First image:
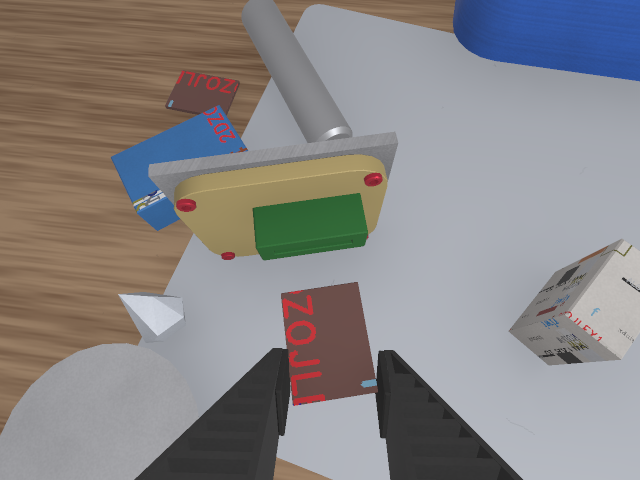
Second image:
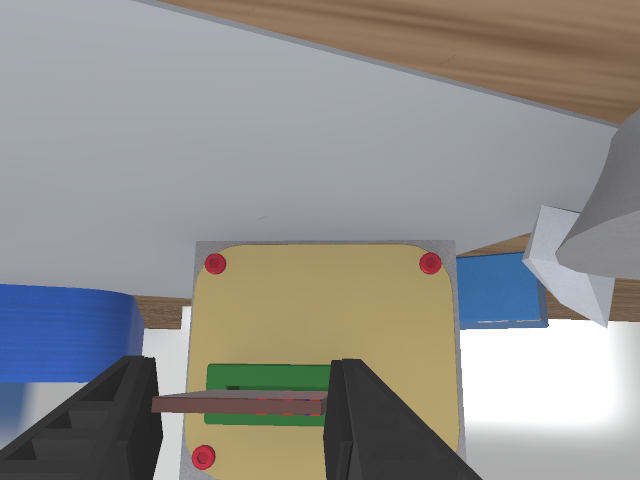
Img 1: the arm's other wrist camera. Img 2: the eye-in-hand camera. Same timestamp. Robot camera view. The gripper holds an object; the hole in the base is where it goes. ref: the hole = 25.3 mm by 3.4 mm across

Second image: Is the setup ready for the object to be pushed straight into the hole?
Yes. It's lined up and straight, so push it straight in.
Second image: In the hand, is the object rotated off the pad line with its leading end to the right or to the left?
Right
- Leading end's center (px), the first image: [319, 288]
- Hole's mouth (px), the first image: [313, 247]
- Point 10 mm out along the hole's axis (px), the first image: [317, 277]
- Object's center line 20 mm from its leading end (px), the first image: [329, 354]
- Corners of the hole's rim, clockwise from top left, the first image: [273, 251], [352, 239], [351, 243], [275, 254]
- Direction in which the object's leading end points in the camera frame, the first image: [-0.15, -0.92, 0.36]
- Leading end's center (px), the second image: [272, 395]
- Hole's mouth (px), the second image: [282, 394]
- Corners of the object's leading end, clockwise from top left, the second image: [213, 389], [333, 391], [333, 402], [212, 400]
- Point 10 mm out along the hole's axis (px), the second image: [276, 396]
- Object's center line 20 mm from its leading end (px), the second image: [252, 401]
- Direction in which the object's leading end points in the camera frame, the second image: [0.07, 0.24, 0.97]
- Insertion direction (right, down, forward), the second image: [0.07, 0.24, 0.97]
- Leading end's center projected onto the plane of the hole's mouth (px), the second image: [282, 393]
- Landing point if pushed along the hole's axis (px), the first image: [313, 247]
